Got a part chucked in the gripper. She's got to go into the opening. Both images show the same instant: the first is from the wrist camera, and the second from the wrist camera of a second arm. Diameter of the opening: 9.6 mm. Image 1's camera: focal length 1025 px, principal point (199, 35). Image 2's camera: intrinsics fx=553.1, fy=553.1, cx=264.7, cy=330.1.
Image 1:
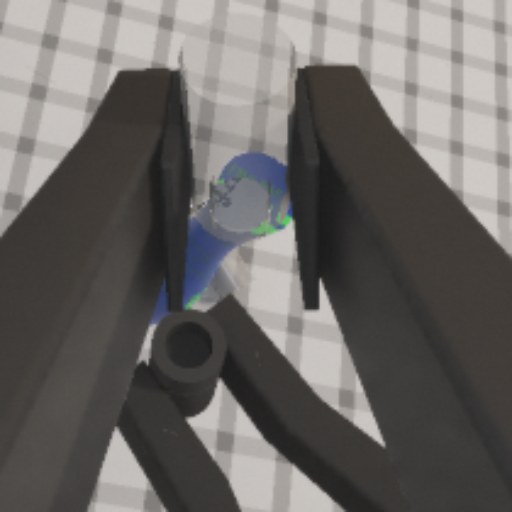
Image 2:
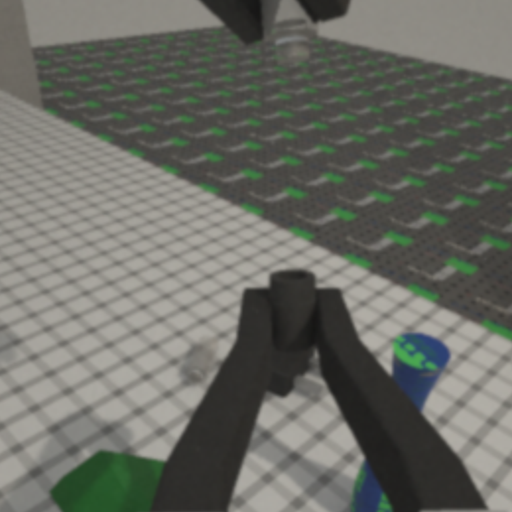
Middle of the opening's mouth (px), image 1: (188, 344)
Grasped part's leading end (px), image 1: (240, 219)
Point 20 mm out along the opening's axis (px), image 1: (196, 305)
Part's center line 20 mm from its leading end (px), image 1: (239, 144)
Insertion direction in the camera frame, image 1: [-0.08, 0.60, 0.79]
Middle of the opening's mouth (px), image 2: (292, 275)
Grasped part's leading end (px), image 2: (293, 60)
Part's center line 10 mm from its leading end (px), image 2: (290, 18)
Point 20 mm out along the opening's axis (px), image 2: (291, 212)
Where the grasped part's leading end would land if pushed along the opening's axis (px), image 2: (294, 279)
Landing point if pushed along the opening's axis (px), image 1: (205, 362)
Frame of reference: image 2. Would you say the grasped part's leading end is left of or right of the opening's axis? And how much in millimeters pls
Right, 1 mm
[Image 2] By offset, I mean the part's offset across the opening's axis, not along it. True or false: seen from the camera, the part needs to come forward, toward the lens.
False
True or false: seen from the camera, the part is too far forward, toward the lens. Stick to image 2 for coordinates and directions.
True
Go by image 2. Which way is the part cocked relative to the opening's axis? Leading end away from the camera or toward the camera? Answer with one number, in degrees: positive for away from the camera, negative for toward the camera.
-6
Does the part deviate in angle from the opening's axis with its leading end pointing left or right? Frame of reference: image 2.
Right
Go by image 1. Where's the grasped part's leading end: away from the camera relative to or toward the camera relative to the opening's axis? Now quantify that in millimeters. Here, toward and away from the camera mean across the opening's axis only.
Toward, 3 mm
